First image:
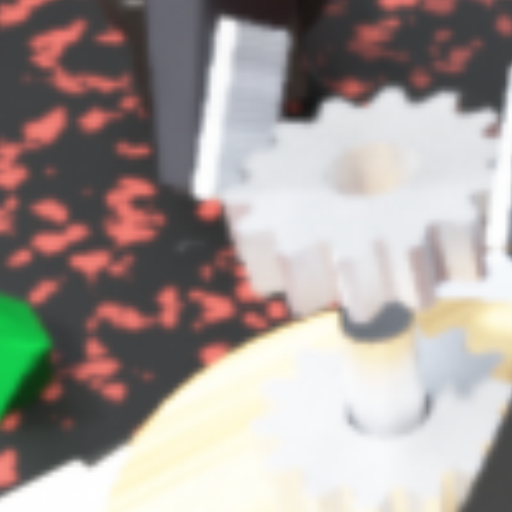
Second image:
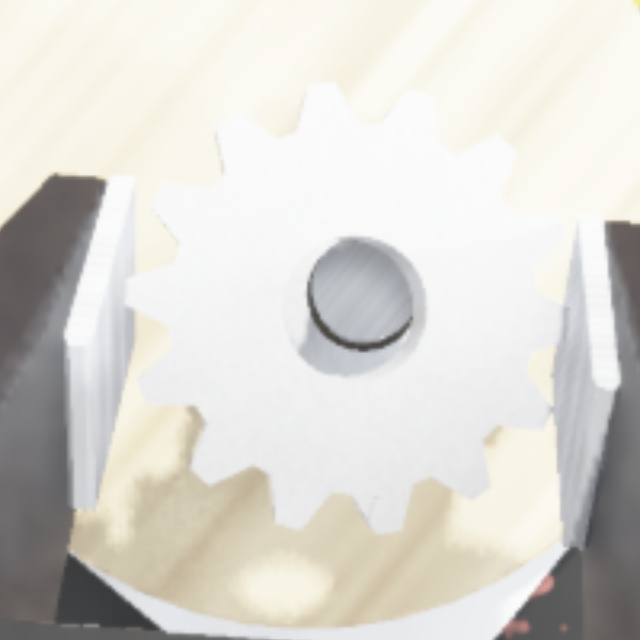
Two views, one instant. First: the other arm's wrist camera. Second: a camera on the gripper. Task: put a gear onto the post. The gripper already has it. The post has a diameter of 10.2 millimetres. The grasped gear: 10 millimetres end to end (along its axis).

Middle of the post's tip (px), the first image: (375, 318)
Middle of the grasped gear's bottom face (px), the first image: (384, 231)
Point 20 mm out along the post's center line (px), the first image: (357, 200)
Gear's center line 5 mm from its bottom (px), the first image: (377, 199)
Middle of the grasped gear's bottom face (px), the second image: (344, 308)
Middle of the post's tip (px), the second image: (365, 287)
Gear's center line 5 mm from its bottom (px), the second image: (350, 308)
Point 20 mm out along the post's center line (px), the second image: (368, 277)
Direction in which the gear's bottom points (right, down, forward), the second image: [-0.13, 0.01, 0.99]
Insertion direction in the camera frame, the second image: [-0.04, 0.04, 1.00]
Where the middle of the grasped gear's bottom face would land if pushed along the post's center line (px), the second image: (344, 312)
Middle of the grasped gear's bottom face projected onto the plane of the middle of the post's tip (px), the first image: (395, 308)

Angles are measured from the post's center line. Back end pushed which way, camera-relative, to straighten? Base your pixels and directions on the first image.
Toward the camera.

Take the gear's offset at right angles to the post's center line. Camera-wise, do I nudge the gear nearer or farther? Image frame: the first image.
nearer

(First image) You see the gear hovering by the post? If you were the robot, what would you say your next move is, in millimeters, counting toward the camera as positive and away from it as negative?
+1.4 mm

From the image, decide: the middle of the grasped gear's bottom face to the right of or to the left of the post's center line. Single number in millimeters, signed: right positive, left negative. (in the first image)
2.8

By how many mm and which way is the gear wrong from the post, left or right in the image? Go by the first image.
2.8 mm right

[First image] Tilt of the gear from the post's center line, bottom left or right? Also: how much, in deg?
4.0° right
